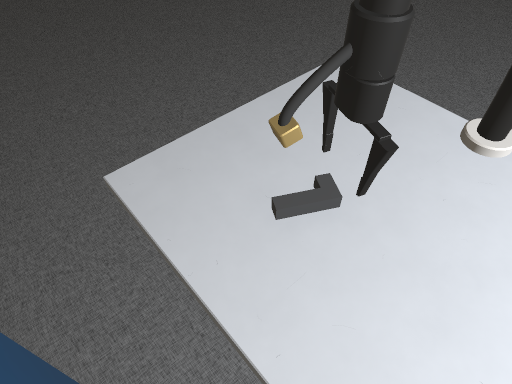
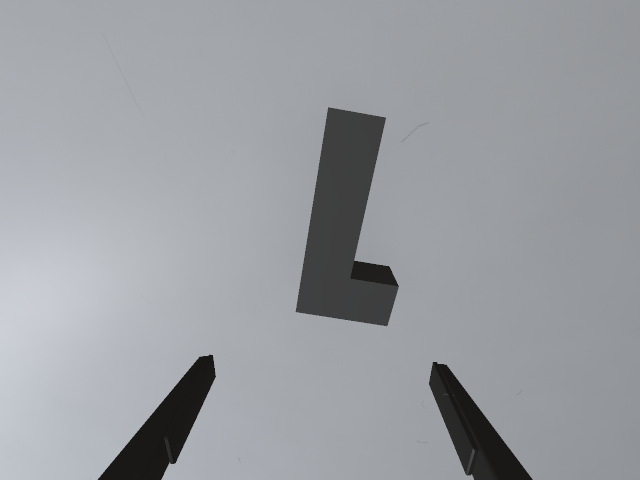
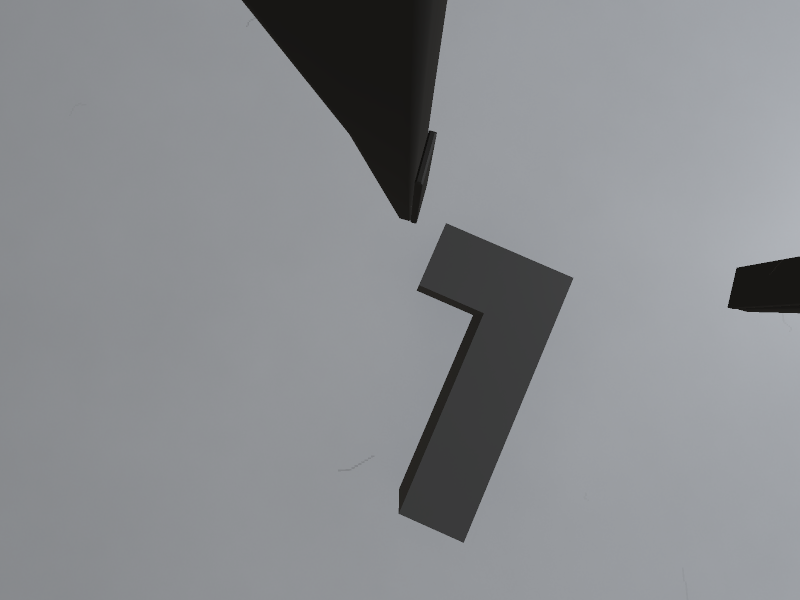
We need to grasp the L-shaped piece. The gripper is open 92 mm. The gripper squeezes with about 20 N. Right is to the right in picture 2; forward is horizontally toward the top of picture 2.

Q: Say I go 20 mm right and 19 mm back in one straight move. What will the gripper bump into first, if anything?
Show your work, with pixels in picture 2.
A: Path of the gripper's tip: [321, 368] to [367, 402]
Height above the table: 66 mm to 66 mm
Nothing is in the way.
Answer: Nothing
